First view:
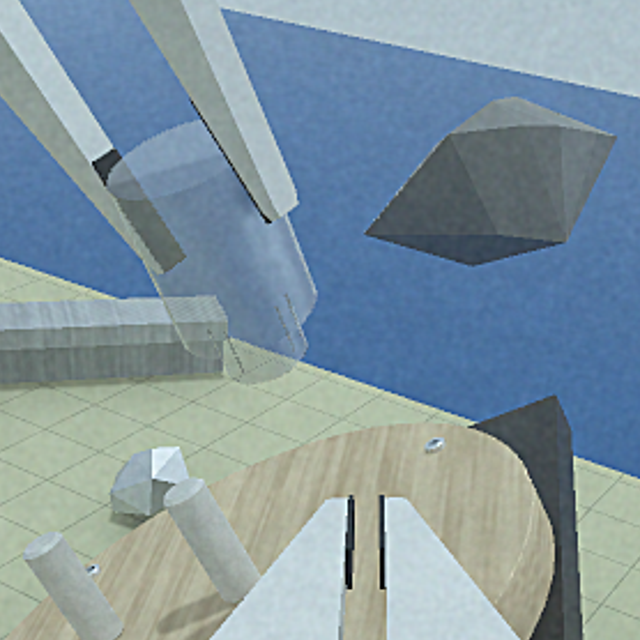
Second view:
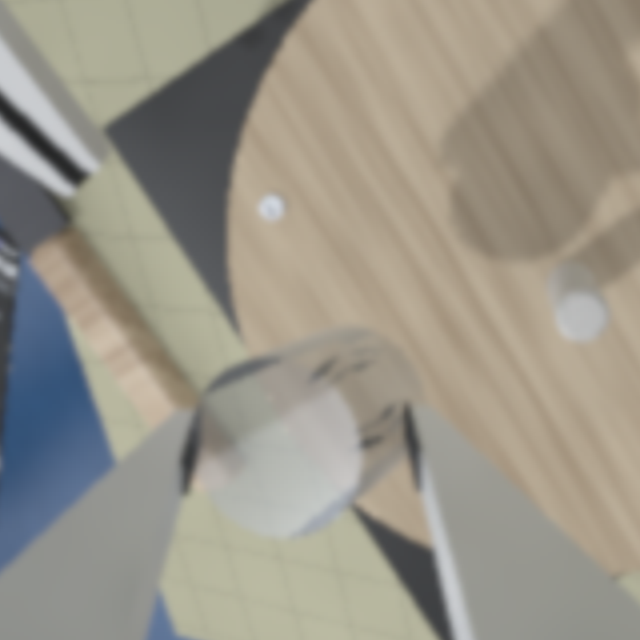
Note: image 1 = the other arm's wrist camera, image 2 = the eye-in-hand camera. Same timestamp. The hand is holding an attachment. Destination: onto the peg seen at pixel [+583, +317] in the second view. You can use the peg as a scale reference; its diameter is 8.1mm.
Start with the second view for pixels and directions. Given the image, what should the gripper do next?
Tilt the attachment's rear end 14.6° right and 5.2° down in the image, pivoting on its leading end. Move the attachment 31 mm right and 7 mm up in the image. Then slide it straight on.
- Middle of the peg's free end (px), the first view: (180, 488)
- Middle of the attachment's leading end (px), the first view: (267, 358)
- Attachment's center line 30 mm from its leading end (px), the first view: (192, 185)
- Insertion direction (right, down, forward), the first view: [0.43, 0.79, 0.44]
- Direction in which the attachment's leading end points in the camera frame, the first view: [0.28, 0.70, 0.65]
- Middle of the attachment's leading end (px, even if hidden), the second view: (369, 392)
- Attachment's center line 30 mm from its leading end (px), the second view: (288, 440)
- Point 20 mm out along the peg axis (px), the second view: (597, 352)
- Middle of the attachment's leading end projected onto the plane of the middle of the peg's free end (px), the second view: (378, 356)
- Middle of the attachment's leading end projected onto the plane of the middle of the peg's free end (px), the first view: (323, 460)
